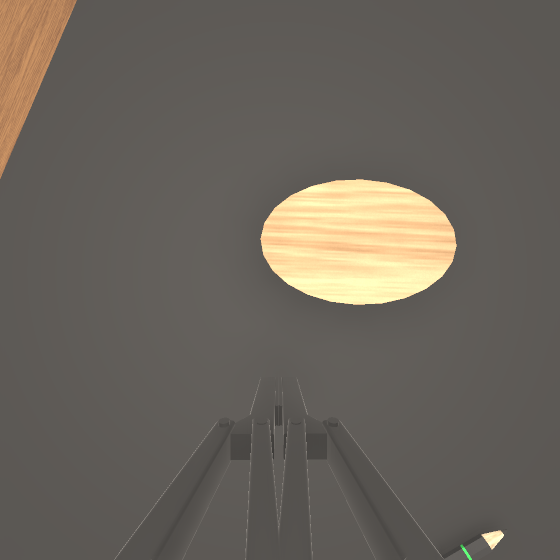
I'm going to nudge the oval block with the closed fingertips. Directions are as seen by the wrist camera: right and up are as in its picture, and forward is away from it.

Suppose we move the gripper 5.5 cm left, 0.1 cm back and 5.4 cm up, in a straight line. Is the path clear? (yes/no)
yes

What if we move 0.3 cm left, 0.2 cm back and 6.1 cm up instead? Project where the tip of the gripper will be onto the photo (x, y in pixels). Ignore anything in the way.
(273, 285)

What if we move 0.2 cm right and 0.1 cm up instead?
(282, 384)
